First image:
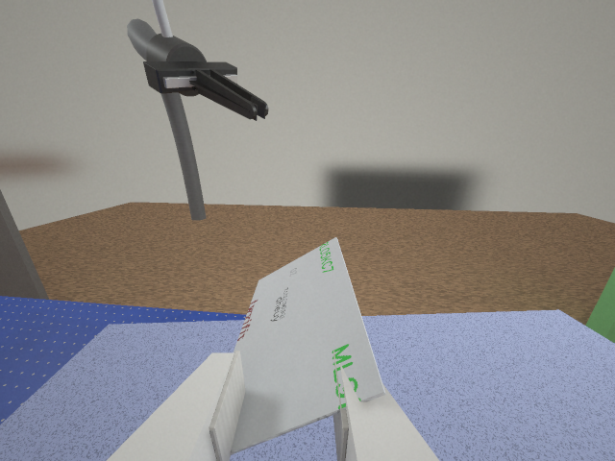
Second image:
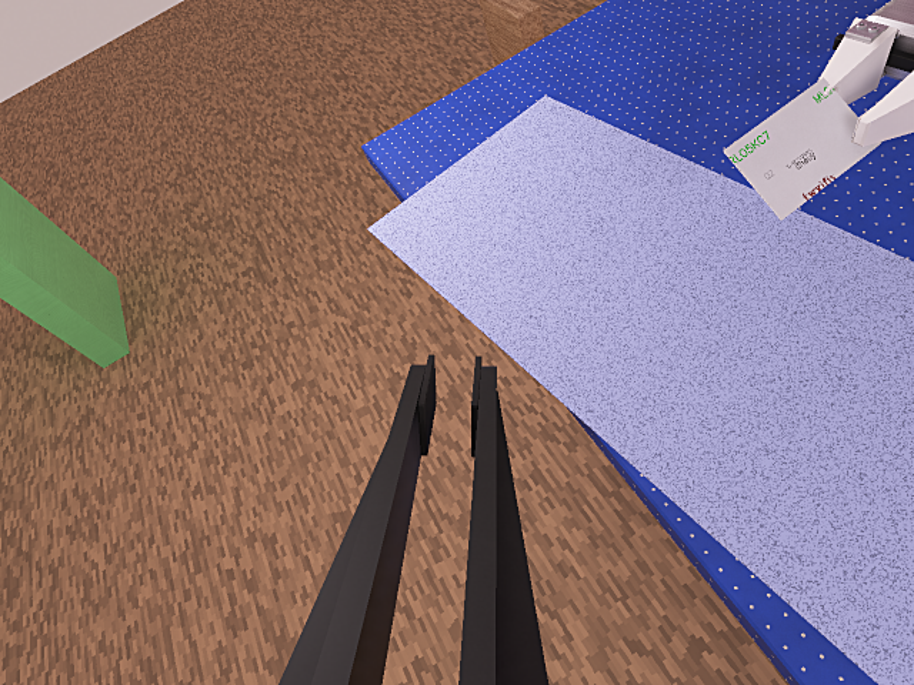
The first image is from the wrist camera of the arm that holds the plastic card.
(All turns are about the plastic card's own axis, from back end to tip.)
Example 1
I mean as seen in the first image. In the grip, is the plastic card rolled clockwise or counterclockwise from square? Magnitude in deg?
32° counterclockwise

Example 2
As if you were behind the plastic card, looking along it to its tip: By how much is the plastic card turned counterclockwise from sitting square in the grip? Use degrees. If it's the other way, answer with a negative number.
32

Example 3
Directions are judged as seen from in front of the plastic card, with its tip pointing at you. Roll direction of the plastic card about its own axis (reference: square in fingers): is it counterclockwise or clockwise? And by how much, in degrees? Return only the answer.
32° clockwise
